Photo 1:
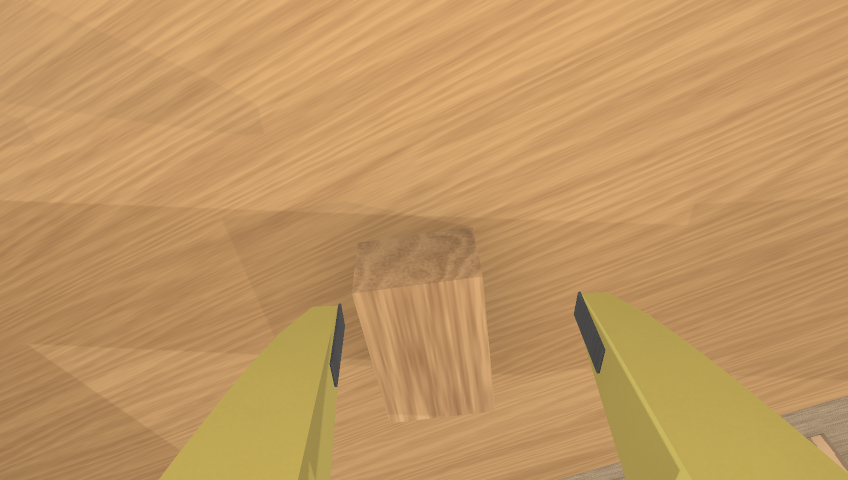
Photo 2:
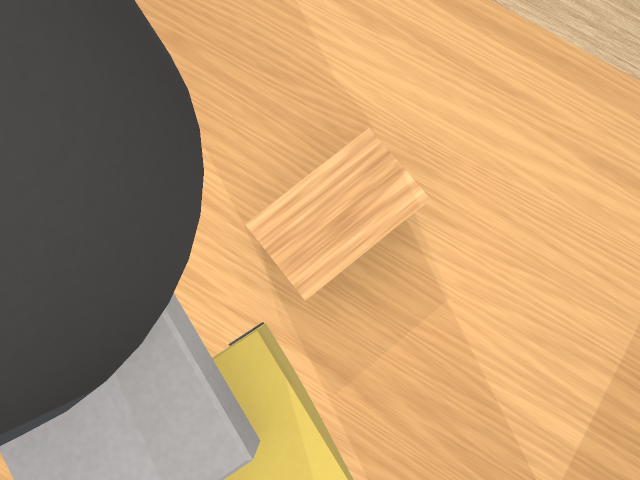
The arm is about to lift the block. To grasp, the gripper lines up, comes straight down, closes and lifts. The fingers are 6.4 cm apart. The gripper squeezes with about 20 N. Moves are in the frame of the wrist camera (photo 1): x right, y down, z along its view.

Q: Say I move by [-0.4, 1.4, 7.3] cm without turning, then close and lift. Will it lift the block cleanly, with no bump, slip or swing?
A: Yes.

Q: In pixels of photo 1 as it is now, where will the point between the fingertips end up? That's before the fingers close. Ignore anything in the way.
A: [437, 318]

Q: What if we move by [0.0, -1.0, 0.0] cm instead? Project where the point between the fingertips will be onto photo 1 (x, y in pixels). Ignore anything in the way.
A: [459, 272]

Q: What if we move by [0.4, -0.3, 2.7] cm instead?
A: [466, 287]

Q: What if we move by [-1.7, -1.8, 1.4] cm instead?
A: [400, 243]
